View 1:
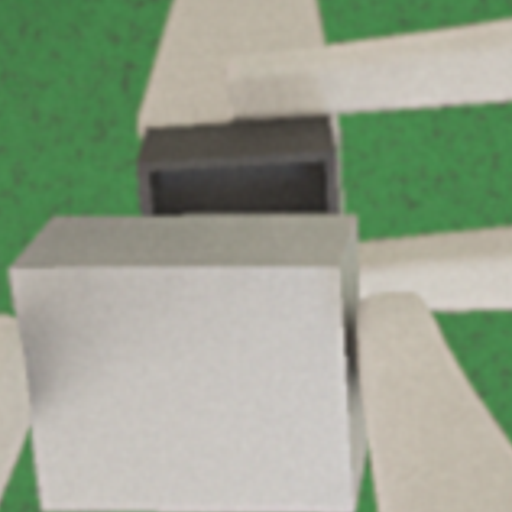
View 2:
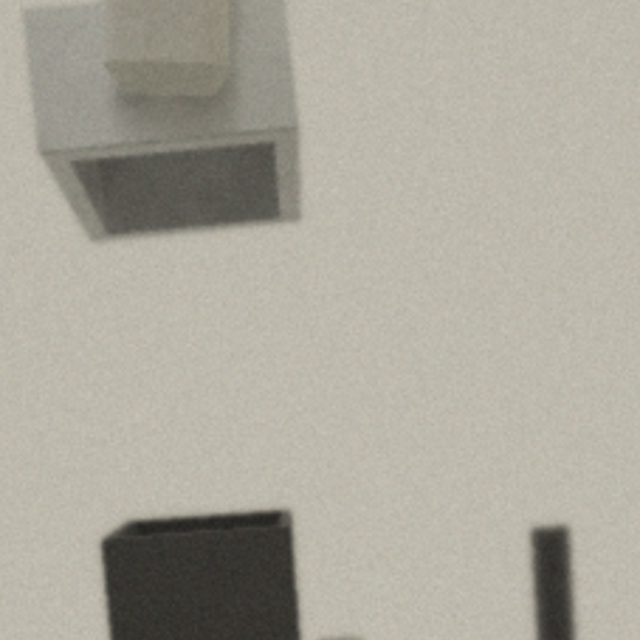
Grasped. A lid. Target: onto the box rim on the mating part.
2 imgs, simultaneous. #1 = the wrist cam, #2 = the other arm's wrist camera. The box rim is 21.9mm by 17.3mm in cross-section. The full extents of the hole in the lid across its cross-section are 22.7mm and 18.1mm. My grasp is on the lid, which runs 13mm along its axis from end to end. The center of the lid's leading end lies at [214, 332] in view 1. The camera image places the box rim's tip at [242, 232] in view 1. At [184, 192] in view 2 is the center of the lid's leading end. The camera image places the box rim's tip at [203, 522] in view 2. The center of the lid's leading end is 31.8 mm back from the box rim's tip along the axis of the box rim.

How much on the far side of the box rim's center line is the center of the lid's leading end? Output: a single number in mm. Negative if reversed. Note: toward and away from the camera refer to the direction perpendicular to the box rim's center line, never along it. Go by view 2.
2.2
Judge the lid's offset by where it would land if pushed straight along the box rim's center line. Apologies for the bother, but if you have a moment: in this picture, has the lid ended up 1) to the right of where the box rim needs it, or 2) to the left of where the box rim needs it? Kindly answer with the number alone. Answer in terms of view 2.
1
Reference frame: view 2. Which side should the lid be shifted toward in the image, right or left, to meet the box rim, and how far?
Left, 0.8 mm
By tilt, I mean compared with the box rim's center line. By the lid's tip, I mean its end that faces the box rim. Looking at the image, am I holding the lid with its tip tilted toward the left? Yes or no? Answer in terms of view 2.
No
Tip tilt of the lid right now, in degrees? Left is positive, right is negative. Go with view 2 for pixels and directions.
-1.6°
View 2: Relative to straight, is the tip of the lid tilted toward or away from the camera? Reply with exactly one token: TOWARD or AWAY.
TOWARD
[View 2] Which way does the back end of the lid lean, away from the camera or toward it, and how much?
Away from the camera, 9.8 degrees.
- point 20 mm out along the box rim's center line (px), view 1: [240, 293]
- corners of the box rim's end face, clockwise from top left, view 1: [135, 162], [337, 150], [345, 299], [149, 312]
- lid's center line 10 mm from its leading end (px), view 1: [191, 379]
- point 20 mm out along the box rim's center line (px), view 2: [186, 315]
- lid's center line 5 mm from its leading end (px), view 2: [178, 141]
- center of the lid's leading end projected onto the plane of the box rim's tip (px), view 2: [211, 520]
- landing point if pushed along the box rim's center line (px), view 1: [221, 227]
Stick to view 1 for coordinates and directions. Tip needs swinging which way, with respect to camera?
Away from the camera.
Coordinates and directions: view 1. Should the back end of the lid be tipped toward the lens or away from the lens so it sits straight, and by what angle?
Toward the lens, 3.4°
